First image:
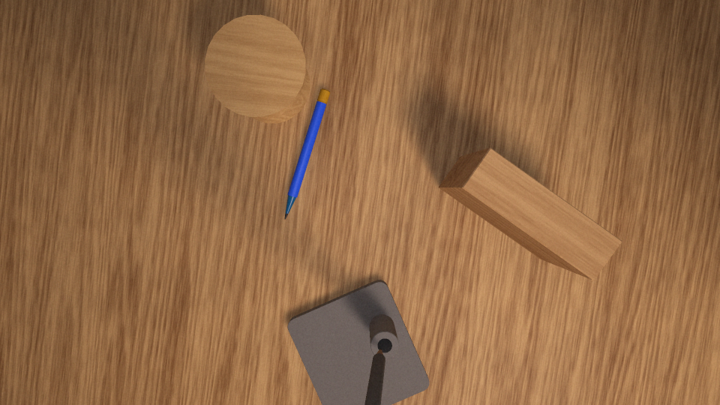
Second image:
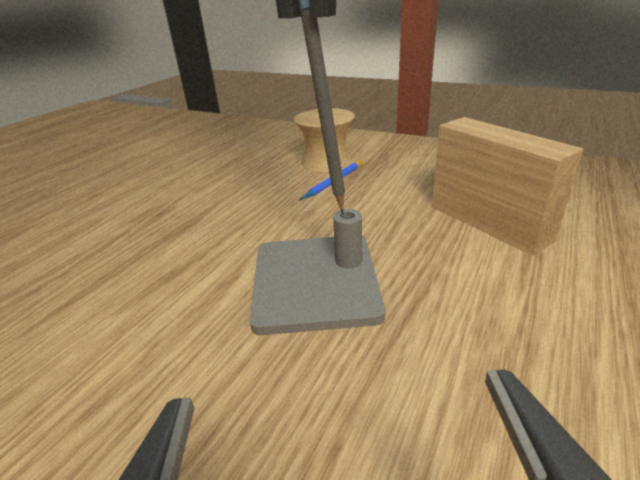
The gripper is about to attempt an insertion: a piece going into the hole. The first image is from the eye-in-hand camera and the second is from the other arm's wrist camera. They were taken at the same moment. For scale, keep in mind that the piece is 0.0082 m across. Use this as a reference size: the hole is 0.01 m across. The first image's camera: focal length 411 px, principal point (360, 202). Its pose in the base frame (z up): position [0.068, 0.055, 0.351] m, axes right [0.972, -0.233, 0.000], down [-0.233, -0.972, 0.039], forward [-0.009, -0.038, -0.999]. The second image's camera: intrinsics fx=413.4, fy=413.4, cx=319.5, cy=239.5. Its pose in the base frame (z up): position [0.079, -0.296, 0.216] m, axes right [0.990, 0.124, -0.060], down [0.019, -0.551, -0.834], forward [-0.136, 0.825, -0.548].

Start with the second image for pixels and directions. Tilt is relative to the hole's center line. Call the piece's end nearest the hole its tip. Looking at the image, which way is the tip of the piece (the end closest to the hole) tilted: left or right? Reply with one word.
right
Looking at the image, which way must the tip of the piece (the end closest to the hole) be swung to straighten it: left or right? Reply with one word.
left
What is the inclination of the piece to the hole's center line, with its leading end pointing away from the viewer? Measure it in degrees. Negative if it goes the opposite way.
0
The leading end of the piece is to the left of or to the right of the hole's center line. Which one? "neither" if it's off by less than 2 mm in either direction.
Left
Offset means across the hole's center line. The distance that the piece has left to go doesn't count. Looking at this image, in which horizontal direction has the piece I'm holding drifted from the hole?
To the left.
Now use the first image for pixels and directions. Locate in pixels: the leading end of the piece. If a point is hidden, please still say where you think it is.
(380, 348)
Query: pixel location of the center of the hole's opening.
(384, 345)
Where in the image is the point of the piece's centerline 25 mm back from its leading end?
(378, 366)
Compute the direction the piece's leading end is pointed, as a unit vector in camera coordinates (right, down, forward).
[0.11, -0.08, 0.99]
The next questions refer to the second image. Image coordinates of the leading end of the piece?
(342, 213)
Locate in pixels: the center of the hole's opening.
(347, 215)
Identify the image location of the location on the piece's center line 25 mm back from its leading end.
(336, 179)
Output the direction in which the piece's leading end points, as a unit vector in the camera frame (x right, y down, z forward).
[0.18, 0.82, 0.54]
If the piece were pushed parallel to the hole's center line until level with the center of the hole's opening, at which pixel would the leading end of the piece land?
(342, 215)
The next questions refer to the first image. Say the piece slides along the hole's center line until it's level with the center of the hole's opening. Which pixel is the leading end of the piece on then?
(380, 347)
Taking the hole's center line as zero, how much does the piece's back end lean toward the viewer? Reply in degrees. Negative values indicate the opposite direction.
-1
